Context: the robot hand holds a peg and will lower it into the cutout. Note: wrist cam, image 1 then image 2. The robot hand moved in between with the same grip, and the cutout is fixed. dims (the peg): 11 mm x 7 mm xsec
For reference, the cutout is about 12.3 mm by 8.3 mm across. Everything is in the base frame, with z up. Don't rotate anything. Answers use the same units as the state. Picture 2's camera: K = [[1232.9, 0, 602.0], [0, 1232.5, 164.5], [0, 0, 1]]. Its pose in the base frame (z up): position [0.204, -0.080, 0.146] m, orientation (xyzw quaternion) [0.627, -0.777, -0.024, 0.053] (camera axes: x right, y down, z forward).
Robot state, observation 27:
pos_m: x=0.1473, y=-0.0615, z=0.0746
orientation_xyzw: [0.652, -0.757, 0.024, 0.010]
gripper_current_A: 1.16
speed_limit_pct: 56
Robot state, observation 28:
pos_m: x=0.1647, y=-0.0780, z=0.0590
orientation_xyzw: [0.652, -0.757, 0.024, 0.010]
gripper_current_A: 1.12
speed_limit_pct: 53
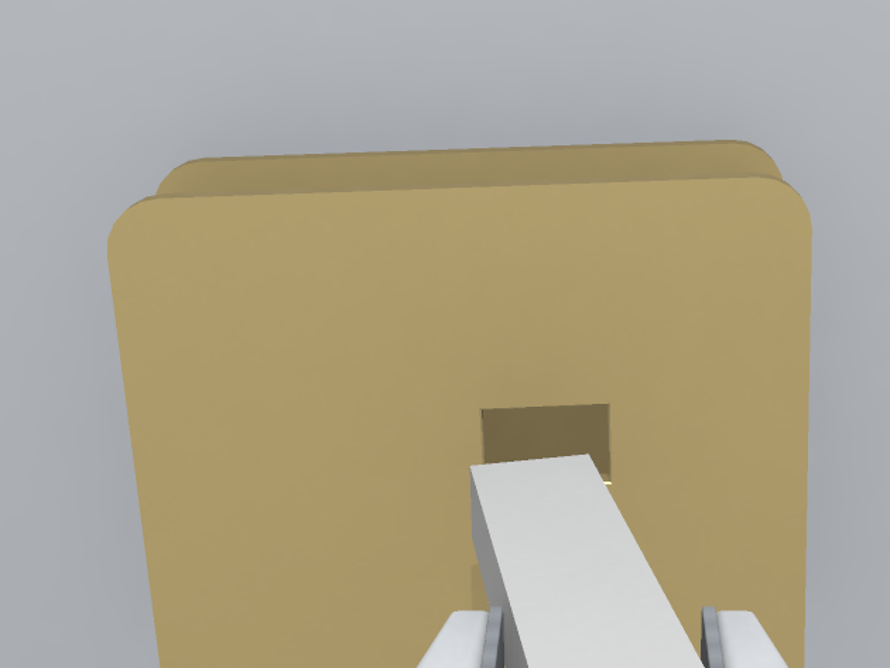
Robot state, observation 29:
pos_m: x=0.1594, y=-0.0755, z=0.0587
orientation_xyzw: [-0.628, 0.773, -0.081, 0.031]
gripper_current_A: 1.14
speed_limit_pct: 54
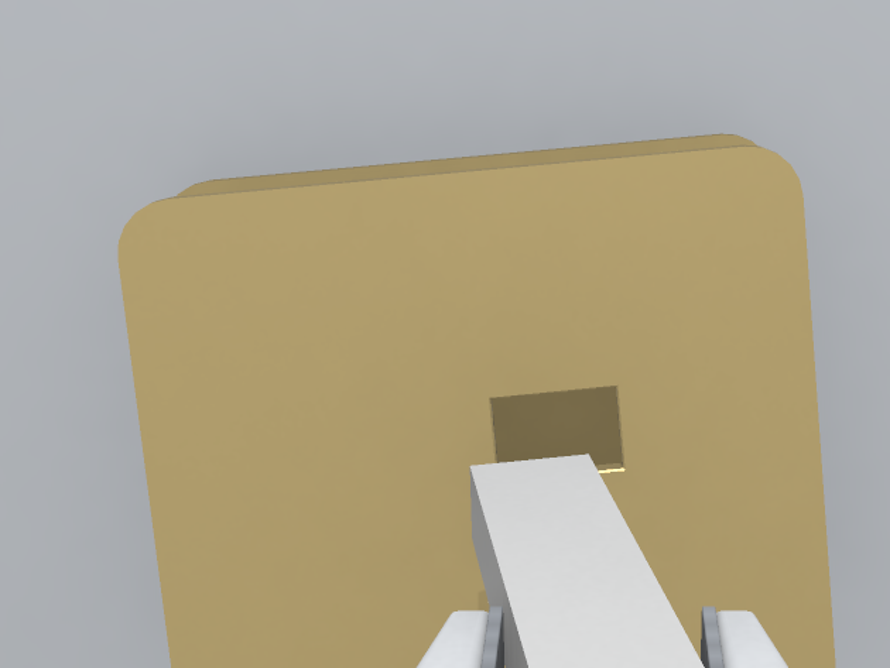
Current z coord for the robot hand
0.0587 m
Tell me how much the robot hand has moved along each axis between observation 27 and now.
x=0.0121, y=-0.0140, z=-0.0159
